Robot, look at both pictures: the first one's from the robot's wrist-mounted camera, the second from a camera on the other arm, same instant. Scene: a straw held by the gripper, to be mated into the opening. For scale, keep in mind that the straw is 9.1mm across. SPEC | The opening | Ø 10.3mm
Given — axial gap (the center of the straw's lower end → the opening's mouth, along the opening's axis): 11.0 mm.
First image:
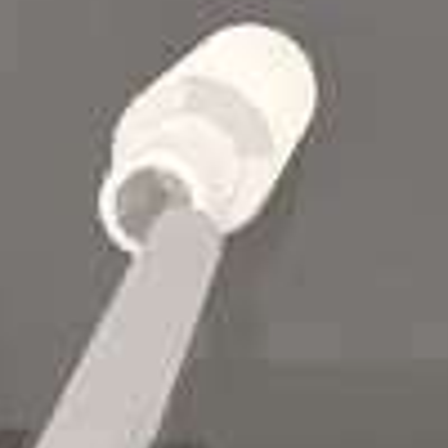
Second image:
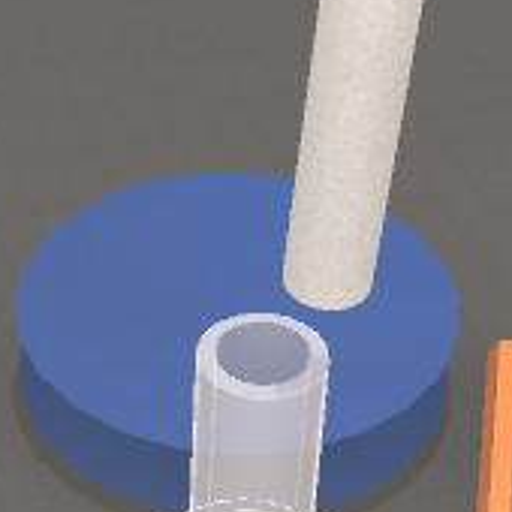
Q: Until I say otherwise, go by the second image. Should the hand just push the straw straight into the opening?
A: No. Swing the straw's tail end 3° to the left and 2° further from the camera, pivoting on its tip. Shift the straw 0.0060 m to the left and 0.0006 m further from the camera. Then push it straight in.
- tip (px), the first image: [185, 242]
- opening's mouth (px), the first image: [153, 206]
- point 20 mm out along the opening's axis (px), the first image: [124, 241]
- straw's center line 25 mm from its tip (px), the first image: [157, 304]
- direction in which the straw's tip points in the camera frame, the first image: [0.06, -0.33, 0.94]
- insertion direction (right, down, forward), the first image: [0.09, -0.29, 0.95]
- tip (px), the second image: [327, 280]
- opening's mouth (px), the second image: [262, 353]
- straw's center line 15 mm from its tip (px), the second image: [345, 164]
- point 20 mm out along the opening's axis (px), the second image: [273, 201]
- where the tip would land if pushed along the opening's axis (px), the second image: [319, 360]
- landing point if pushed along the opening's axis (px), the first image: [198, 223]
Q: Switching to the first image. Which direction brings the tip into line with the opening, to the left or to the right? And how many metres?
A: left, 0.0057 m
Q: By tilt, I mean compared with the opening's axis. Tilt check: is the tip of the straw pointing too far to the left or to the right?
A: left
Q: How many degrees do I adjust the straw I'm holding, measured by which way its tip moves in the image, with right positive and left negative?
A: 2°
